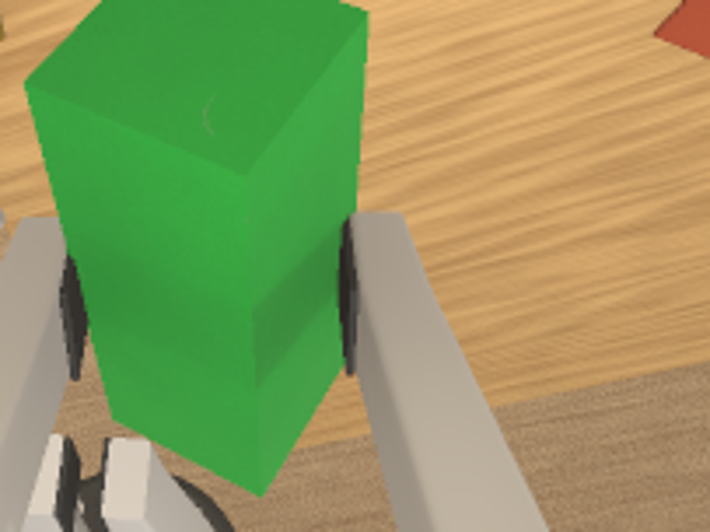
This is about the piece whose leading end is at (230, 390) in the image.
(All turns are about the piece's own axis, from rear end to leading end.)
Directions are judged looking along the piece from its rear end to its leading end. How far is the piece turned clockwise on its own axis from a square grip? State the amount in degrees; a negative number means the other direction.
30.9
